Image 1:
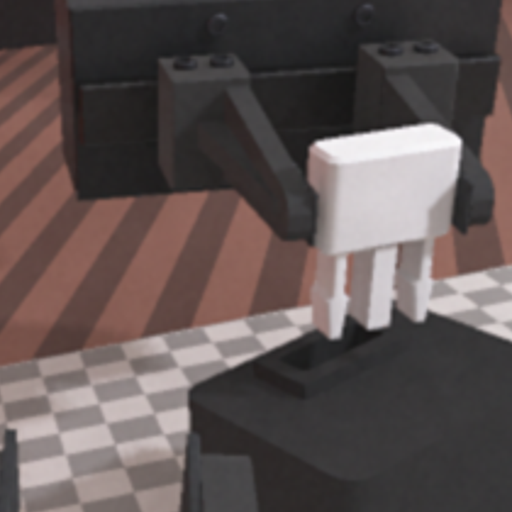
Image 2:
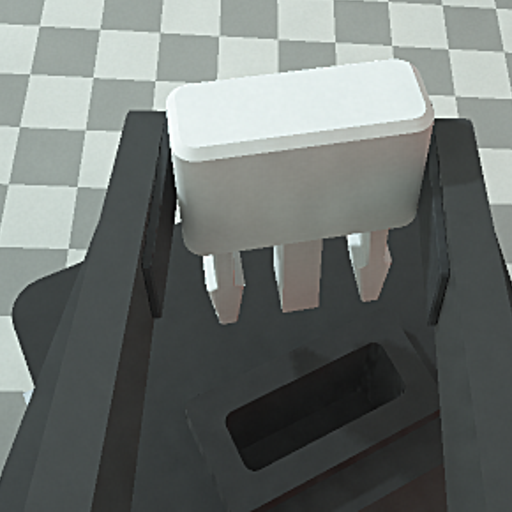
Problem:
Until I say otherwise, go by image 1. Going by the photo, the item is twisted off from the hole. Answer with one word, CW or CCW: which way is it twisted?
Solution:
CW
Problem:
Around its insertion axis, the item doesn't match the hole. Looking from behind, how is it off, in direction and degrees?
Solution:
Clockwise by 18°
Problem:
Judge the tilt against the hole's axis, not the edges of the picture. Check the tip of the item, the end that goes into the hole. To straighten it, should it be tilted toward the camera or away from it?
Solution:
Toward the camera
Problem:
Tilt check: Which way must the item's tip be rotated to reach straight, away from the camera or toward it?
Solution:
The tip must be rotated 2° toward the camera.
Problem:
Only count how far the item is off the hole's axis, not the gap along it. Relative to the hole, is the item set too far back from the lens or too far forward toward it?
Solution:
Too far forward toward the lens, 9.7 mm.
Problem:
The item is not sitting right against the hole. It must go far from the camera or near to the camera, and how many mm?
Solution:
Far from the camera, by 9.7 mm.
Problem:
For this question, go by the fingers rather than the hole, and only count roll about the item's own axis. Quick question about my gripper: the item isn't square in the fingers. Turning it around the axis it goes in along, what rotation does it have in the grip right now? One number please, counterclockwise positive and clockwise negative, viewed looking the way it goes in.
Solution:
12°
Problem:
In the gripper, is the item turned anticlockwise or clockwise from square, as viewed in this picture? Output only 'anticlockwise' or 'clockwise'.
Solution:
anticlockwise
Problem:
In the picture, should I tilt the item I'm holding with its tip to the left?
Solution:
No
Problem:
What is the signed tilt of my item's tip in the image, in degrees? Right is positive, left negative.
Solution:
-4°
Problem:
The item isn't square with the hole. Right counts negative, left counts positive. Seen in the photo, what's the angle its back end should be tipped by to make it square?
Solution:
4°
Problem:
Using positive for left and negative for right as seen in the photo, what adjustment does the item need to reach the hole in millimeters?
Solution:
+7.2 mm
